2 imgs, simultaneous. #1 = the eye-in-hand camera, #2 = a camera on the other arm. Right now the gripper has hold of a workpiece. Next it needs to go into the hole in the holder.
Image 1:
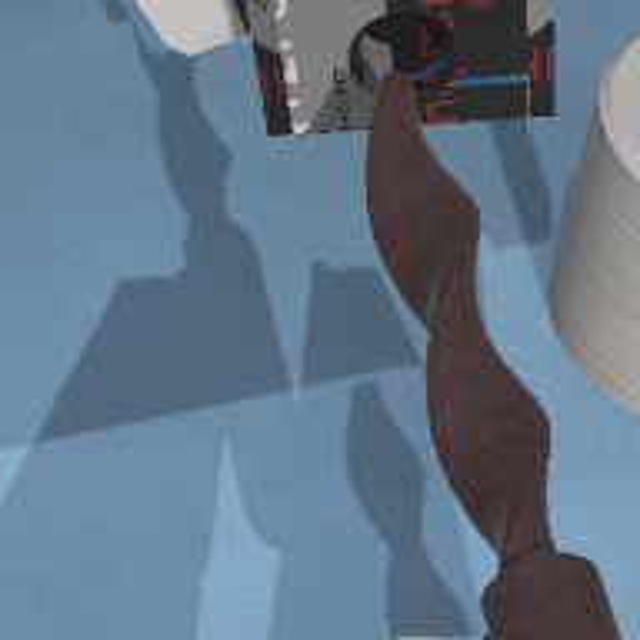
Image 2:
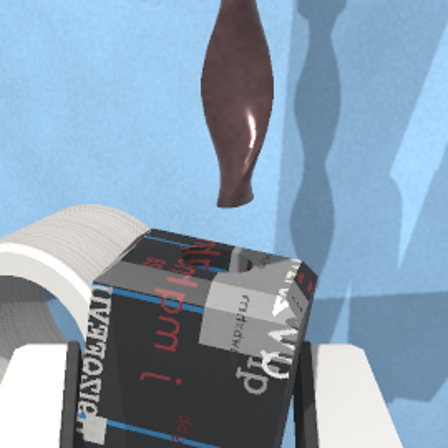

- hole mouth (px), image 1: (404, 58)
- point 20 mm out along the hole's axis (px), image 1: (421, 259)
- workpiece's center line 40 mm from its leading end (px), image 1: (531, 563)
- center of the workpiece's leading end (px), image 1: (392, 112)
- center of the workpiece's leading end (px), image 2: (235, 200)
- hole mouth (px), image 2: (216, 259)

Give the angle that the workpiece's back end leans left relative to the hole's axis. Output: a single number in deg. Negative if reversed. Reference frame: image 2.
+8.9
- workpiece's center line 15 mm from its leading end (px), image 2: (237, 51)
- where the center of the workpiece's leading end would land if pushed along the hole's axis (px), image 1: (386, 41)
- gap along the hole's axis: 7.3 mm
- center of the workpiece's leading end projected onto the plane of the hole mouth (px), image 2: (223, 266)

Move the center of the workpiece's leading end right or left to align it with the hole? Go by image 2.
left

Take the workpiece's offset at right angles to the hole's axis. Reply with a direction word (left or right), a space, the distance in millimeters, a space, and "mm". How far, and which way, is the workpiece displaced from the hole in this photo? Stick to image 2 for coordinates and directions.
right 0.9 mm
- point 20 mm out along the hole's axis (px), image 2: (248, 73)

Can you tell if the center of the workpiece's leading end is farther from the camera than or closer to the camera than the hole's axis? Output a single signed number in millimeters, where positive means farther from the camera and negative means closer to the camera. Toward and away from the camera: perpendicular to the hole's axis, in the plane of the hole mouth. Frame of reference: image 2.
-1.8

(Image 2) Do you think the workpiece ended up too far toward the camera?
Yes

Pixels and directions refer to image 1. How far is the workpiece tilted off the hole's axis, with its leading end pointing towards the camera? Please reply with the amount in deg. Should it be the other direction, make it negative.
+0.3
